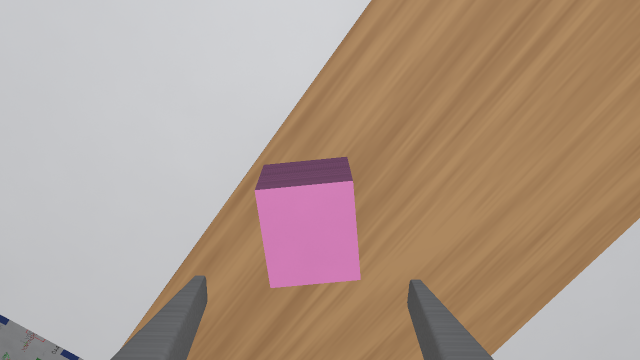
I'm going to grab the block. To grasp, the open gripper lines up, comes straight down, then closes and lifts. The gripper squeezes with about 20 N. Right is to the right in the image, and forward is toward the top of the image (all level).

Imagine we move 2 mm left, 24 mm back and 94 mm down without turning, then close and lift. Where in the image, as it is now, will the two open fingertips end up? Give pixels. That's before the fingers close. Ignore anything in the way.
(244, 230) and (370, 233)

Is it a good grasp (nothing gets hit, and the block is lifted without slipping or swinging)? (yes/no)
yes
